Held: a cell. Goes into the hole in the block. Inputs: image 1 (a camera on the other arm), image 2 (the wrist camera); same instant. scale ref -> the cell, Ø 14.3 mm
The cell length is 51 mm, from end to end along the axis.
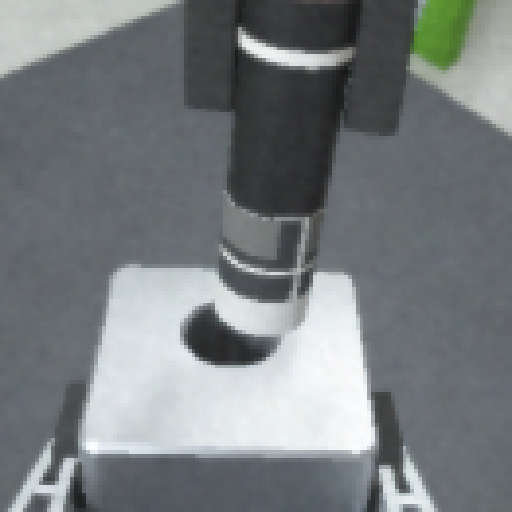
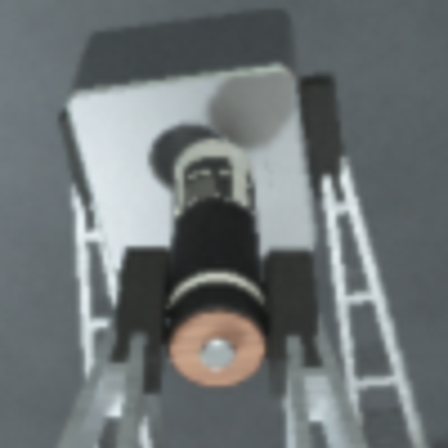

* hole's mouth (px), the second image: (191, 160)
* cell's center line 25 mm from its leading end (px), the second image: (215, 249)
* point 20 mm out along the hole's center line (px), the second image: (184, 223)
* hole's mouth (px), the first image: (231, 331)
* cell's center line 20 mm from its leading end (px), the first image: (275, 196)
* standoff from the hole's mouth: 5 mm
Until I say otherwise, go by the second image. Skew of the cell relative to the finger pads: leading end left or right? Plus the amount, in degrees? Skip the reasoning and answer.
1 degree left
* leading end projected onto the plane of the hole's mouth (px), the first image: (259, 333)
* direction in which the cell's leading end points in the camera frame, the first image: [-0.10, 0.81, 0.58]
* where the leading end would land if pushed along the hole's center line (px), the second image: (215, 158)
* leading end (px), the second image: (213, 173)
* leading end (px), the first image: (260, 308)
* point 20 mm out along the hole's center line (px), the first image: (234, 227)
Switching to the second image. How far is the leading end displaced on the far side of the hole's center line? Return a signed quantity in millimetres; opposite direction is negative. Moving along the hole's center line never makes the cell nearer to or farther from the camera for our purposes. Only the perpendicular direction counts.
-1
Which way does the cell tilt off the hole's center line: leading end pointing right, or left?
left
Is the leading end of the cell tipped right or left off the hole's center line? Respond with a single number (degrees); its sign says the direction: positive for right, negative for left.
-3
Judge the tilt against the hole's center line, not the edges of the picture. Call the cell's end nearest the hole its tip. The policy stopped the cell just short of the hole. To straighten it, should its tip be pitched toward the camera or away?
Its tip should be pitched toward the camera.
